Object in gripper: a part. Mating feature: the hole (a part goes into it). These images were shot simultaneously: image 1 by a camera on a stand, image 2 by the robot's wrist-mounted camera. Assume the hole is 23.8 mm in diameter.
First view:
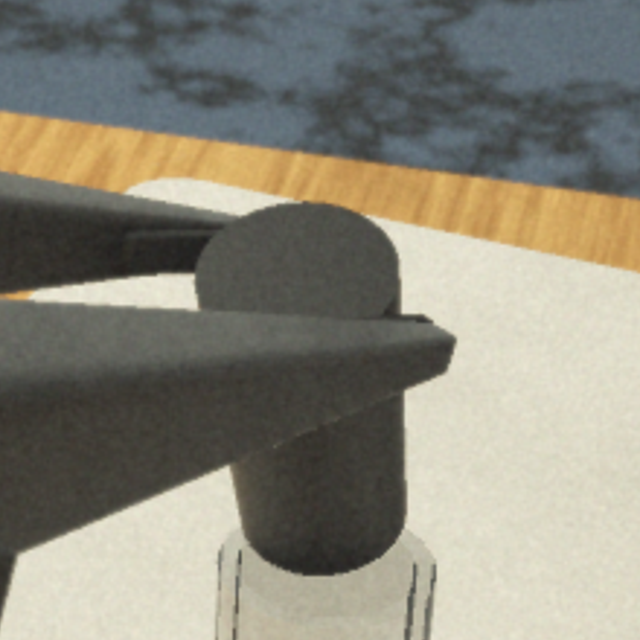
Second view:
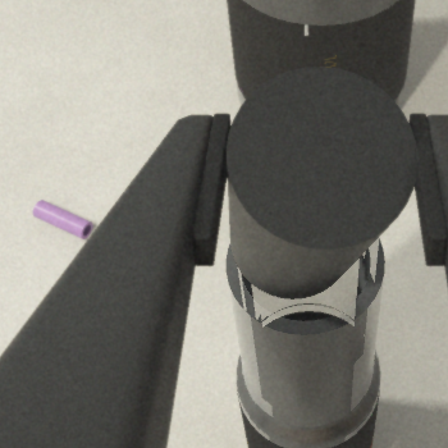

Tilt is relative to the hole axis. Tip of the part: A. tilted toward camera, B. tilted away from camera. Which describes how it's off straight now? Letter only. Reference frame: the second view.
B
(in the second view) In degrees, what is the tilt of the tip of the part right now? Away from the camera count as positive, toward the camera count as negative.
+18°
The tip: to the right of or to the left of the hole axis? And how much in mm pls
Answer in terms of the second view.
Left, 2 mm
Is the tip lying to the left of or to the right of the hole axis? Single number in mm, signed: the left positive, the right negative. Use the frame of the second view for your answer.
2
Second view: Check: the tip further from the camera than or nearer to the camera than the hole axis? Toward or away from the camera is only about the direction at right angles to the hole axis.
Further
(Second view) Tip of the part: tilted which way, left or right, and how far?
6° to the left
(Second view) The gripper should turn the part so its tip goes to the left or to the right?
So the tip goes to the right.
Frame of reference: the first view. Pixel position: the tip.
(323, 511)
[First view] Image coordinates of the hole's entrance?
(327, 565)
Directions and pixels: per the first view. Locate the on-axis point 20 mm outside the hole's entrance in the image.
(336, 436)
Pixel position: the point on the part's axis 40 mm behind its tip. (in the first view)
(299, 298)
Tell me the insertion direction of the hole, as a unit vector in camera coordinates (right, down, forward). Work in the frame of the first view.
[-0.07, 0.83, 0.55]
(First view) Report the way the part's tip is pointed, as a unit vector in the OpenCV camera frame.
[0.06, 0.64, 0.77]
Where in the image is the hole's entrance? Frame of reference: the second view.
(305, 260)
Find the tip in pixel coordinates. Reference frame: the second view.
(292, 236)
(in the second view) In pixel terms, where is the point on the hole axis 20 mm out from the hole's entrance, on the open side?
(303, 199)
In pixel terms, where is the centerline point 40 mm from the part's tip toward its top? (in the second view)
(319, 164)
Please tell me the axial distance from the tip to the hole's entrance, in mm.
7 mm
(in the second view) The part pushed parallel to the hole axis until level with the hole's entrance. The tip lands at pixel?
(293, 256)
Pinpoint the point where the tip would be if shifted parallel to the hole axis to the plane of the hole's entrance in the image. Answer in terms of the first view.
(320, 555)
